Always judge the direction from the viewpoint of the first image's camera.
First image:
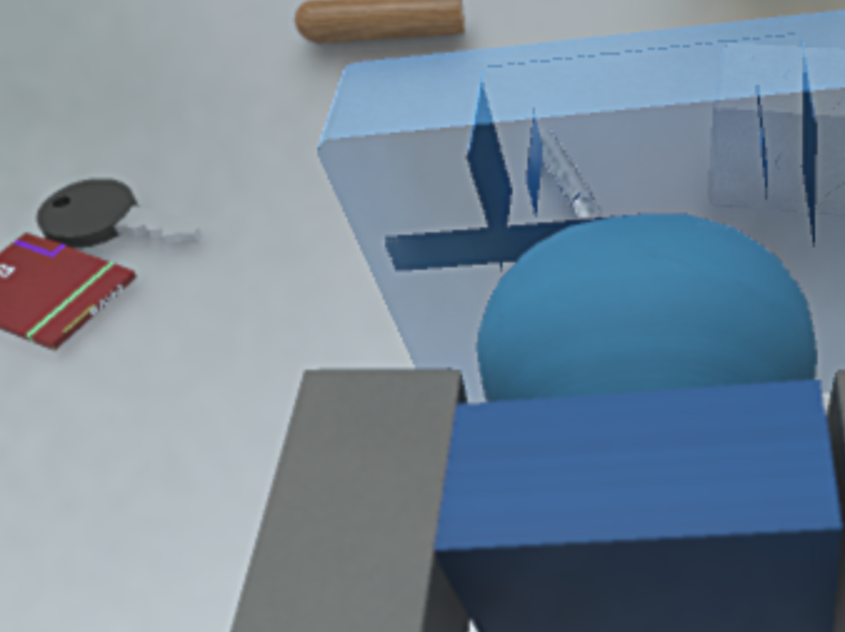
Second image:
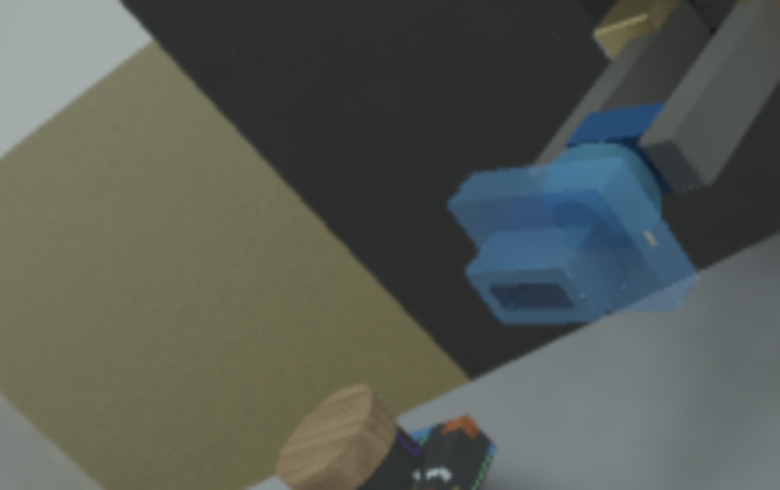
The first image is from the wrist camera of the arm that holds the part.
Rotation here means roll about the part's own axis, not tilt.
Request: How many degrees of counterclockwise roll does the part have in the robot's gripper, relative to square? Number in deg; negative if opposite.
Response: 6
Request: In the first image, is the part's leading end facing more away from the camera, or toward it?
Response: Away
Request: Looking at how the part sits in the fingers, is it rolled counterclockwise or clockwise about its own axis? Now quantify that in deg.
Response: 6 deg counterclockwise
